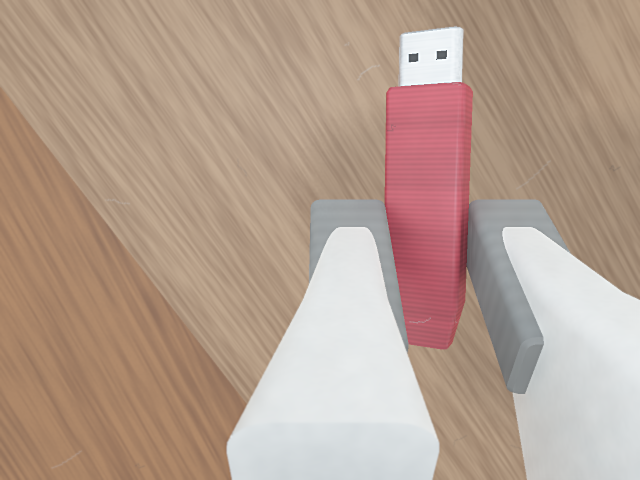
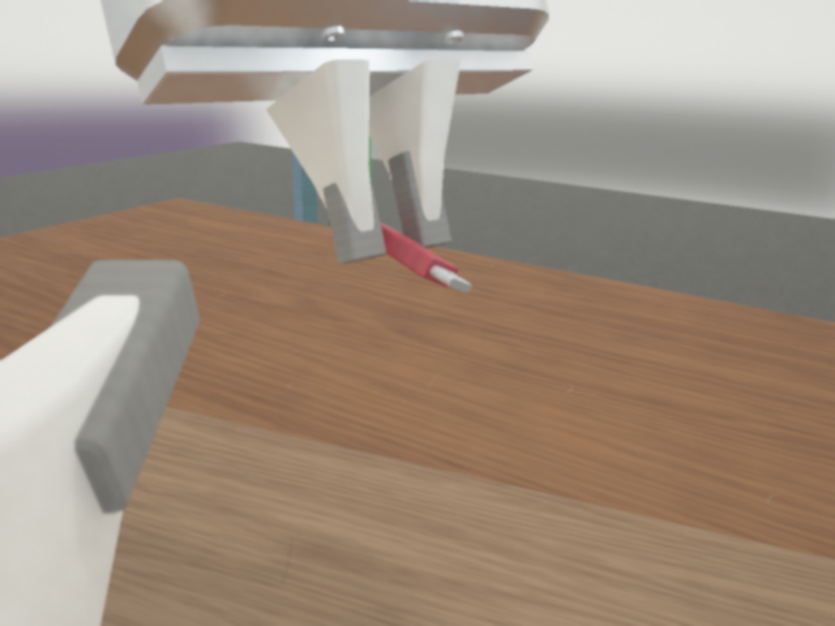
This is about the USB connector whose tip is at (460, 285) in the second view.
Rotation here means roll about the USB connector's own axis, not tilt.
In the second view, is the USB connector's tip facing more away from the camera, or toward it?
toward
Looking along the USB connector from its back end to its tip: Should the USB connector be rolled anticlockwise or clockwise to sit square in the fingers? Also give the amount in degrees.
clockwise, 27 degrees
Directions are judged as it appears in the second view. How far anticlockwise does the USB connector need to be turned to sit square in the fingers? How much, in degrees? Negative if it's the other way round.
+27
